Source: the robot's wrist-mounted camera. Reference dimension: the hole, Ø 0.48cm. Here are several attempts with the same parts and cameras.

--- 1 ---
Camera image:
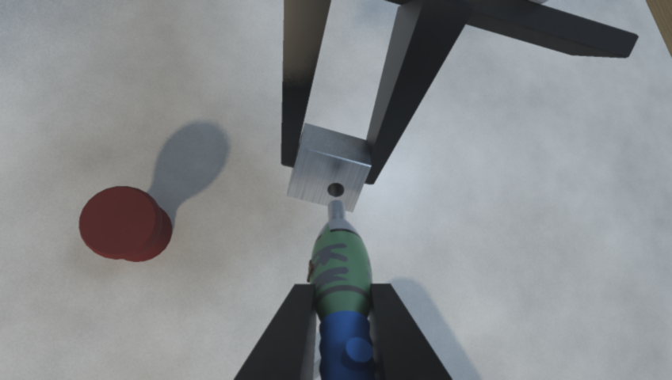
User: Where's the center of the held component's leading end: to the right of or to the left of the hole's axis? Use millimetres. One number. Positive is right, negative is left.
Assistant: 0.2
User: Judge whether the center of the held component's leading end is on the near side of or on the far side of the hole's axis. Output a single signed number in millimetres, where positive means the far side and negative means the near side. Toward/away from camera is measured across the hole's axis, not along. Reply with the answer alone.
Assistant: -1.5
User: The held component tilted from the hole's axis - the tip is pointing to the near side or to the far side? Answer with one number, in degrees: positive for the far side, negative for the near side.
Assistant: 0
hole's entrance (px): [335, 190]
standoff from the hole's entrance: 10.3 mm

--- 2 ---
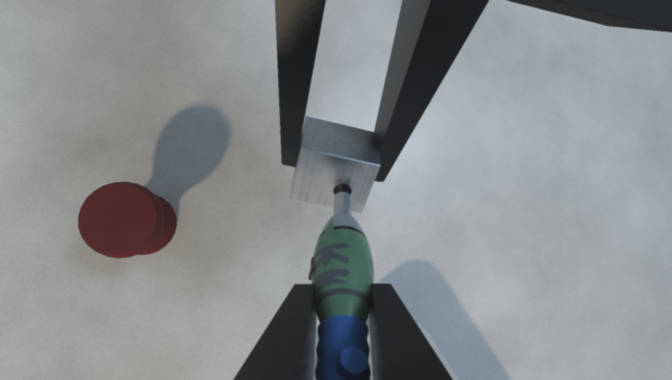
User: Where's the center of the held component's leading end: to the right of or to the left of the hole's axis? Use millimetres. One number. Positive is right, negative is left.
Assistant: 0.0
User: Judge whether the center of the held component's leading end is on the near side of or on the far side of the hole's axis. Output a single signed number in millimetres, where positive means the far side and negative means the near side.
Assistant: 0.0
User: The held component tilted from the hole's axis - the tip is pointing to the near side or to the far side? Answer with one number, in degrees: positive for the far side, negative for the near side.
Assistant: 0
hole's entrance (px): [342, 191]
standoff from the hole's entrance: 2.9 mm

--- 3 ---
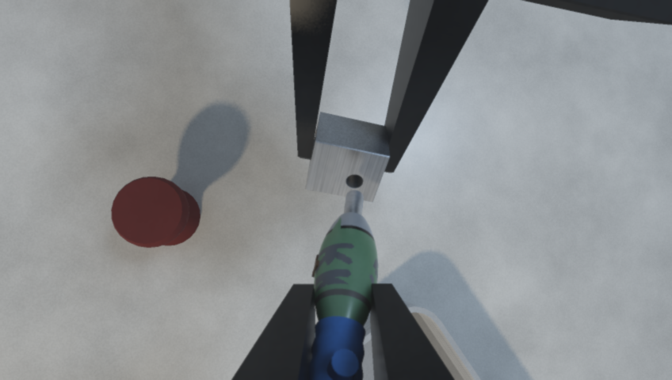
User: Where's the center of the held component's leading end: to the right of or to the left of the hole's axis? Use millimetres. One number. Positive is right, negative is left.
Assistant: 0.1
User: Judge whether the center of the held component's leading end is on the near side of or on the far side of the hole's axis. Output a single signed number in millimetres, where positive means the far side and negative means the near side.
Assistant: -3.0
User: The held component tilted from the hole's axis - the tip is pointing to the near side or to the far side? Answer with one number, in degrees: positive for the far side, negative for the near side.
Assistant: -1
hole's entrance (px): [354, 181]
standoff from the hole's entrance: 10.2 mm

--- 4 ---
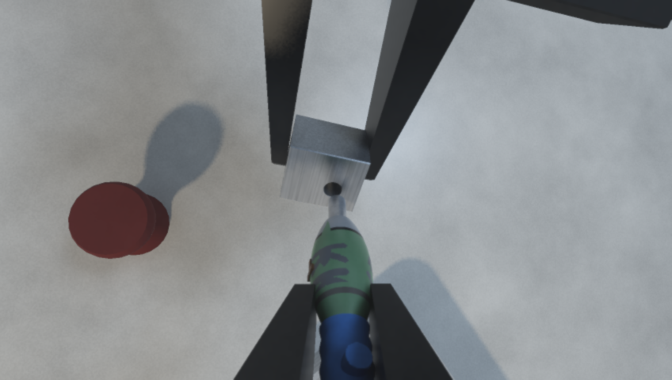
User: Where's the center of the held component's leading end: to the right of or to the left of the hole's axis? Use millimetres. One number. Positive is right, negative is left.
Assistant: 1.0
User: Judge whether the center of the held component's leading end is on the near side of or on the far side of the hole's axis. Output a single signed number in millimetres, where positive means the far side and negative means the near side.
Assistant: 1.6
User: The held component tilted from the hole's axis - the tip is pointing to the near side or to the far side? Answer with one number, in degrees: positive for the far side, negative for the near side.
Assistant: 2
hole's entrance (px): [332, 189]
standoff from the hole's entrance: 2.8 mm

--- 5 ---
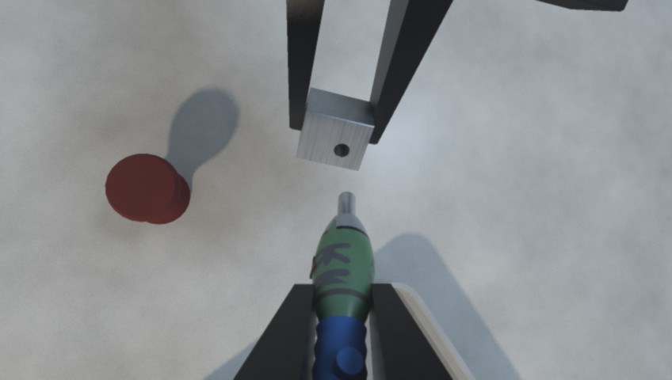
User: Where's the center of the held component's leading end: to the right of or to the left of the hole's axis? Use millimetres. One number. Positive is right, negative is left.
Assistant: 1.4
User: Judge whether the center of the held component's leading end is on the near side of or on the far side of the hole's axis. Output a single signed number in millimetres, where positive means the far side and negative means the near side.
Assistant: -0.7
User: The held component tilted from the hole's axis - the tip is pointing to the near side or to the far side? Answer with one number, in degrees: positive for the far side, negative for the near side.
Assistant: 0
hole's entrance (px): [341, 150]
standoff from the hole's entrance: 23.5 mm

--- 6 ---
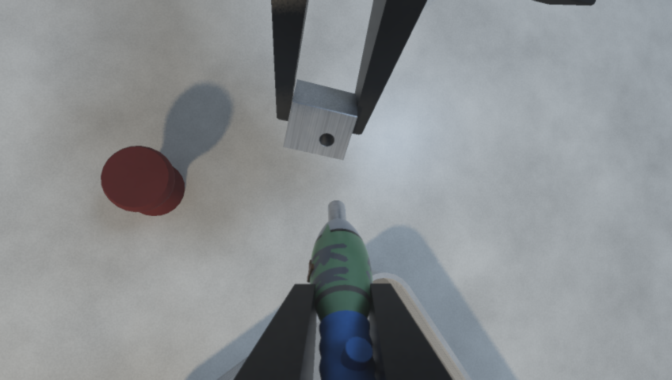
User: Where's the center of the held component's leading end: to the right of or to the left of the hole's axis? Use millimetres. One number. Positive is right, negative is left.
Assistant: 3.4
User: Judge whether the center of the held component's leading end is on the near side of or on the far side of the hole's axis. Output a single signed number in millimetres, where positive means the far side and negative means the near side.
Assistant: 2.2
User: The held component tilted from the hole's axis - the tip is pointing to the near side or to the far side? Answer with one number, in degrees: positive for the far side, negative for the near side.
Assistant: 5
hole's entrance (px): [326, 140]
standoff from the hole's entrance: 29.5 mm

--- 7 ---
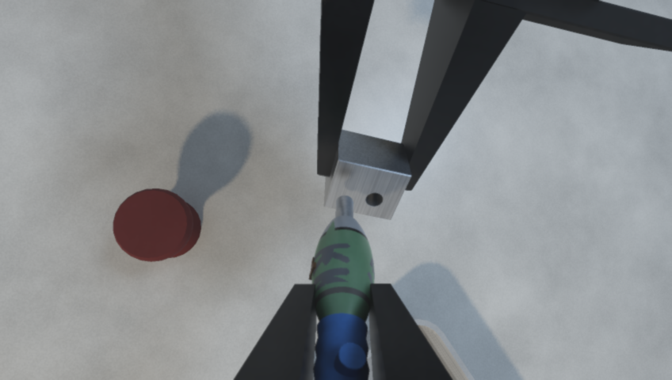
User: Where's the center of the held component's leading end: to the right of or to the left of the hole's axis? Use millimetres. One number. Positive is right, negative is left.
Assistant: -7.9
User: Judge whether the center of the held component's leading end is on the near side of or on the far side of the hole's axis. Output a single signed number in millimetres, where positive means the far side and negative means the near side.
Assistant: -5.4
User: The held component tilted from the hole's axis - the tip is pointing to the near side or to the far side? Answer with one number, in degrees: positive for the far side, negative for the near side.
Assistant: 2
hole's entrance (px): [374, 199]
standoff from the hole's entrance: 6.7 mm

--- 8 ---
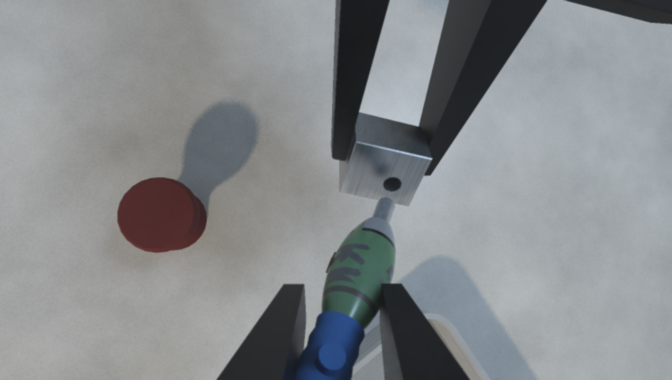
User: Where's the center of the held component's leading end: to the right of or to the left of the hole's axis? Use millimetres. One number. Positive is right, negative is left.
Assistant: -2.2
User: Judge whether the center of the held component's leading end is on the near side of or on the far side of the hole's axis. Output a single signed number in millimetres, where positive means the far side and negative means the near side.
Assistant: 0.4
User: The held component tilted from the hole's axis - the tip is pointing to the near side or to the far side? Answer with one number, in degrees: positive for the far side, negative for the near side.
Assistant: 5
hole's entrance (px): [392, 184]
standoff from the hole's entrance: 7.0 mm
